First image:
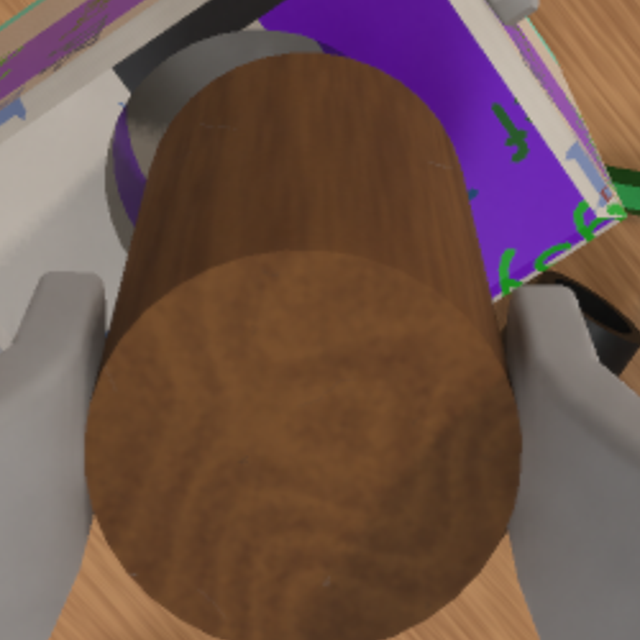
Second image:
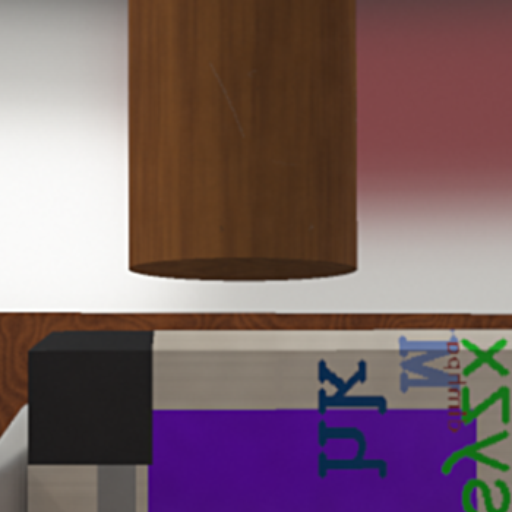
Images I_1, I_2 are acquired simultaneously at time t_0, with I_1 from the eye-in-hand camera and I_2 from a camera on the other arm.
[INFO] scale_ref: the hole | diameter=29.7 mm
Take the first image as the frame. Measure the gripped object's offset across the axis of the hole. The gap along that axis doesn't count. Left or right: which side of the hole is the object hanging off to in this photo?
right
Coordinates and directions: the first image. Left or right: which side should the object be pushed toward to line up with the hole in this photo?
left
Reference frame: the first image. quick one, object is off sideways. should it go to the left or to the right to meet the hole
to the left
